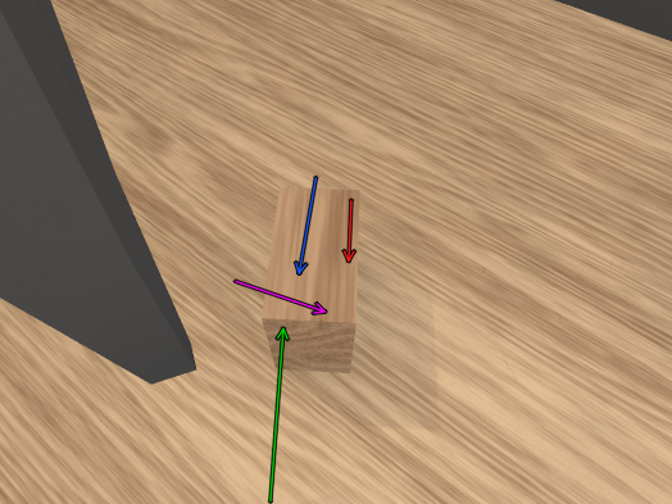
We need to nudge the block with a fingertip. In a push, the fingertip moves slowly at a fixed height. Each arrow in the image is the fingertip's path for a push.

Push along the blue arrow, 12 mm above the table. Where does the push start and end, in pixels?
From [316, 177] to [299, 273]

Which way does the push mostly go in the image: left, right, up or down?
down

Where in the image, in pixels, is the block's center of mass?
[316, 283]

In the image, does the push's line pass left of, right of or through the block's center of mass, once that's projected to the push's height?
Left of it

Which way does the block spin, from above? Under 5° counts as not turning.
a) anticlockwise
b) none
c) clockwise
a
